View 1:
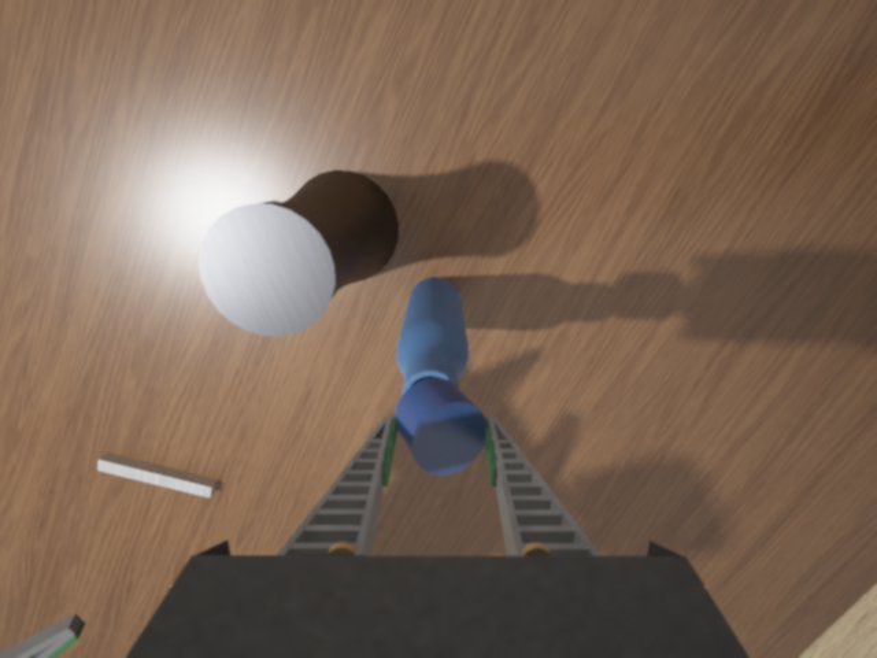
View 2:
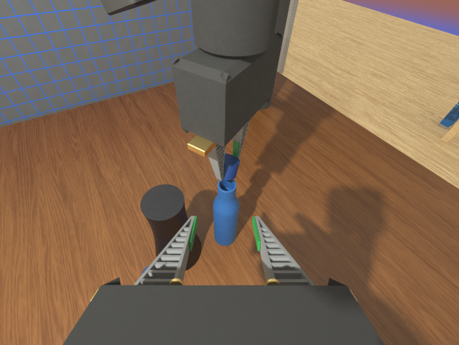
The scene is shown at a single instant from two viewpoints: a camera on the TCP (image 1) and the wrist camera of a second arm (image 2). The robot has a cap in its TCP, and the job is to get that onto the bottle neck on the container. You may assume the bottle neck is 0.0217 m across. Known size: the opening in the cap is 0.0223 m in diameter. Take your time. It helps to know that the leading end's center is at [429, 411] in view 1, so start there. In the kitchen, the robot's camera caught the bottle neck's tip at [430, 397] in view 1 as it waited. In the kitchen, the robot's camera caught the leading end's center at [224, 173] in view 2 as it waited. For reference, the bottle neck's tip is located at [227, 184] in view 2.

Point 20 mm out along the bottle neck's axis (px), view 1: [429, 425]
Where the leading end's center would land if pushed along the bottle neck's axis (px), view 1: [430, 389]
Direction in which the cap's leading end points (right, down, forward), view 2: [-0.22, 0.84, 0.49]
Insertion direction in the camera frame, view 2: [-0.02, 0.65, 0.76]
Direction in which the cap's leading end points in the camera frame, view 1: [-0.38, -0.30, 0.88]
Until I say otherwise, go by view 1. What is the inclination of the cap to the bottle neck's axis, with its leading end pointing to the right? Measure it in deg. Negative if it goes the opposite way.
-22
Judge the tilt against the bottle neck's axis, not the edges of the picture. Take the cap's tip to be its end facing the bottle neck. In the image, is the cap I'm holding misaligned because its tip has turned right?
No
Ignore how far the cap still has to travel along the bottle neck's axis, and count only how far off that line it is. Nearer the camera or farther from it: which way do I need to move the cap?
Farther from it.
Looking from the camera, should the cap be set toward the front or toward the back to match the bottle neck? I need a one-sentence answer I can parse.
It should be set toward the back.
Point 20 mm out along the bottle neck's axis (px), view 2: [227, 173]
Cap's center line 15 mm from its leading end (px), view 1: [446, 433]
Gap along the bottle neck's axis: 16.7 mm
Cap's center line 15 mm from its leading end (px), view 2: [227, 161]
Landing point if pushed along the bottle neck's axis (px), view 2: [224, 183]
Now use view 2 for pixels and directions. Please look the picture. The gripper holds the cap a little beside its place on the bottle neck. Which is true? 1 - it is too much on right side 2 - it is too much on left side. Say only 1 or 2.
2
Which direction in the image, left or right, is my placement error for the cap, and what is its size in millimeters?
Left, 2.9 mm
